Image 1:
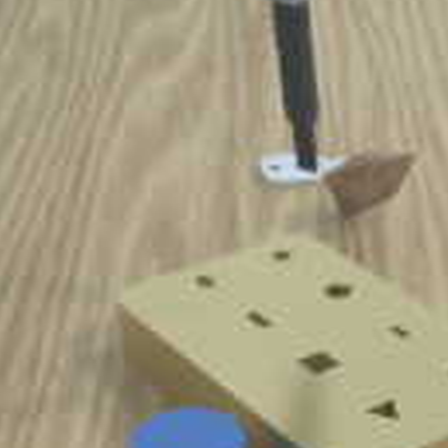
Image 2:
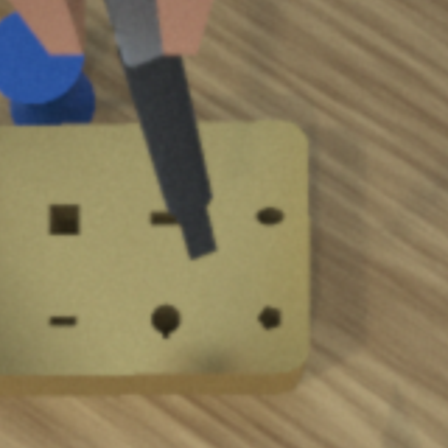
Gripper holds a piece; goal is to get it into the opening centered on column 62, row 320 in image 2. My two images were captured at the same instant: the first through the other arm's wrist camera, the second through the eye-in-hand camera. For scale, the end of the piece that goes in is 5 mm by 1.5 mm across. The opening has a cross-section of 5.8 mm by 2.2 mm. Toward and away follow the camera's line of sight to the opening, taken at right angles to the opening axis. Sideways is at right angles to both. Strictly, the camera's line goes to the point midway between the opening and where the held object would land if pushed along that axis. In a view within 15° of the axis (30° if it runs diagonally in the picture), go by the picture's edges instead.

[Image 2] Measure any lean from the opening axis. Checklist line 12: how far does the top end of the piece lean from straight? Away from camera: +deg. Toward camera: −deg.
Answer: 12°

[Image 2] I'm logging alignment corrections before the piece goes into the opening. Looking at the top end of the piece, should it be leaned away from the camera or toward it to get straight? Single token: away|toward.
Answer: toward

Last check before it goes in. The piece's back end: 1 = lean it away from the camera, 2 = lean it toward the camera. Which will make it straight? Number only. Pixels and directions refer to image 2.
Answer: 2

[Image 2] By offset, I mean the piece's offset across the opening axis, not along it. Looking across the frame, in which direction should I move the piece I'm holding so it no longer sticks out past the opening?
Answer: To the left.

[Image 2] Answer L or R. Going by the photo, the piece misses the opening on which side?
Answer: R

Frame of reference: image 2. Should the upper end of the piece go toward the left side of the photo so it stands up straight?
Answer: No

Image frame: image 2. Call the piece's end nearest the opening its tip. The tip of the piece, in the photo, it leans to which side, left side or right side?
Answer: right
